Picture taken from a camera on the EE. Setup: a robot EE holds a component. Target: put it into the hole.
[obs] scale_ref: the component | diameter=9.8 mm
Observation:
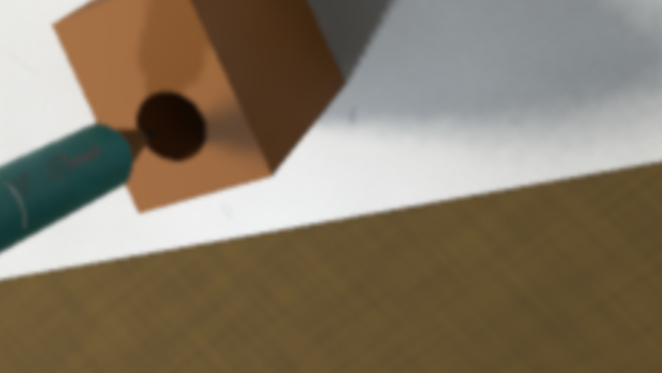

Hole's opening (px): [171, 126]
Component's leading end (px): [149, 133]
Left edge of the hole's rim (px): [136, 118]
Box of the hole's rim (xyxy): [136, 91, 207, 161]
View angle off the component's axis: 31°
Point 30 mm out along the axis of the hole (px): [91, 200]
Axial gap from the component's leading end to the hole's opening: 1.1 mm
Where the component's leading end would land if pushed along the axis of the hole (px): [152, 130]

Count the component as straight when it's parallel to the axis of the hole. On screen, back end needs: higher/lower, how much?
Lower, 4°

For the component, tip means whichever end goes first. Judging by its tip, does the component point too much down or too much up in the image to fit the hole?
down

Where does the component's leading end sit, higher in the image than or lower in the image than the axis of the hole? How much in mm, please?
Lower, 1.3 mm

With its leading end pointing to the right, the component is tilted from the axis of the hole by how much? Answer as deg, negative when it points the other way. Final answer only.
6

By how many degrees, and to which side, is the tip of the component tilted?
6° to the right
